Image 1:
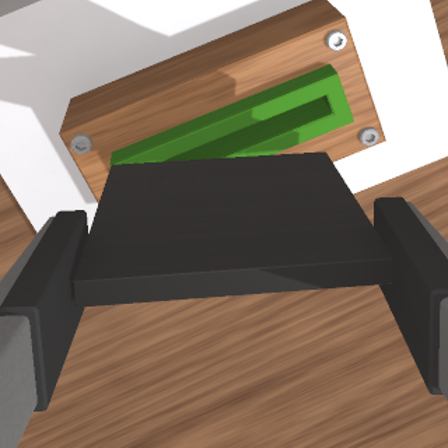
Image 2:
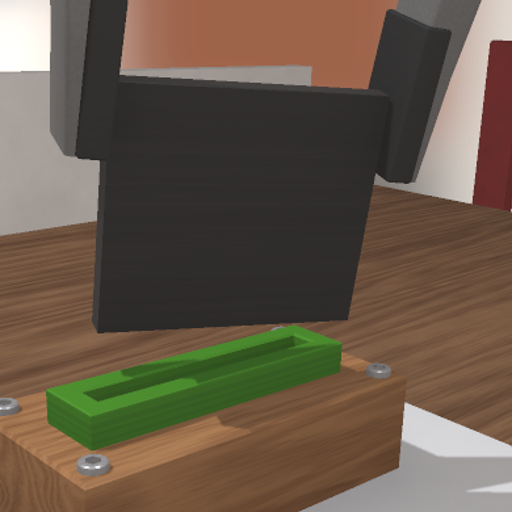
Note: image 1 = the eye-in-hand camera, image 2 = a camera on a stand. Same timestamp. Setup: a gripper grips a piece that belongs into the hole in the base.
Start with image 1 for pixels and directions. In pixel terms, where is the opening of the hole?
(234, 144)

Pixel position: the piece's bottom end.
(220, 166)

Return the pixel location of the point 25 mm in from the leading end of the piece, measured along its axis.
(225, 206)

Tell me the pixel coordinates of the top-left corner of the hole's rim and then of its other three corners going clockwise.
(133, 173), (326, 95), (333, 114), (143, 191)

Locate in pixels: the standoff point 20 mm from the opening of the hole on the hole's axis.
(243, 179)

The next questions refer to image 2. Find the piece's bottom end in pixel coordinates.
(225, 321)

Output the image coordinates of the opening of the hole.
(206, 363)

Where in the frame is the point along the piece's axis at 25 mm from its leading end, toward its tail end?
(237, 225)

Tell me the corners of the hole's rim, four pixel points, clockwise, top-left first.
(81, 390), (293, 333), (311, 340), (98, 400)

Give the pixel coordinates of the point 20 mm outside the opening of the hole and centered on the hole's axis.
(206, 284)

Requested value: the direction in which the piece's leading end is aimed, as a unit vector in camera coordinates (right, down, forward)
[-0.14, 0.87, 0.47]

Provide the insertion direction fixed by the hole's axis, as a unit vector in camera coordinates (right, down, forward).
[-0.04, 0.93, 0.36]

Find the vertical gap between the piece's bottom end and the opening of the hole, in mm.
9.7

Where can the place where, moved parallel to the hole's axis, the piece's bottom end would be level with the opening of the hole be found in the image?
(224, 358)

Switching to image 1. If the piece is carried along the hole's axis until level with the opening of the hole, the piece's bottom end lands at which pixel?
(216, 150)

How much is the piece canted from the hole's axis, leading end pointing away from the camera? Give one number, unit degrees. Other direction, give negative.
9.1

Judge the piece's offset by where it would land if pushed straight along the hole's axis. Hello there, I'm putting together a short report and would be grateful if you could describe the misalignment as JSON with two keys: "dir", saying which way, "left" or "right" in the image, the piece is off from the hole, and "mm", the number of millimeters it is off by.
{"dir": "left", "mm": 5.7}

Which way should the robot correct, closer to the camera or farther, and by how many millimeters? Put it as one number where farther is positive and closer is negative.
-0.8 mm

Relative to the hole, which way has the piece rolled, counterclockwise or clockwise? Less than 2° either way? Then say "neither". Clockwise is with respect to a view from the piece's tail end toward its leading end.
clockwise

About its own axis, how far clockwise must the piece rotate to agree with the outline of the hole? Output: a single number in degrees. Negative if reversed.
-19.9
